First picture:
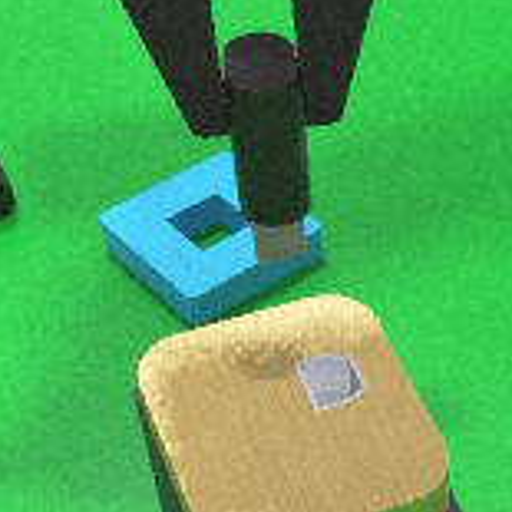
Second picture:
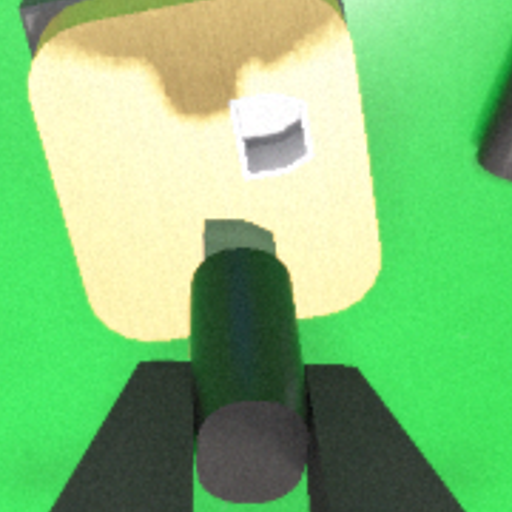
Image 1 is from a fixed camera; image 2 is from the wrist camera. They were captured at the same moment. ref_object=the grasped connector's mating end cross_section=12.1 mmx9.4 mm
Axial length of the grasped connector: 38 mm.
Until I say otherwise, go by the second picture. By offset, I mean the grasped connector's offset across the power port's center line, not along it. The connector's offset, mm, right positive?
-7.1 mm
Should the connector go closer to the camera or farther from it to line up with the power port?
Farther
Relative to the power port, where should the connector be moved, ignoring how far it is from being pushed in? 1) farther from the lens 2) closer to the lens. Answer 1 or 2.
1
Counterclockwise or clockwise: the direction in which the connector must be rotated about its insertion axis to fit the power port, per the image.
counterclockwise
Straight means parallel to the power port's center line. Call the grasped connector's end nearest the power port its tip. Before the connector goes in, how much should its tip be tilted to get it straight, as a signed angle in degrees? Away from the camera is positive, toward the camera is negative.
+2°
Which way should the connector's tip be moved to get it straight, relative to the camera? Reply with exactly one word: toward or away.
away
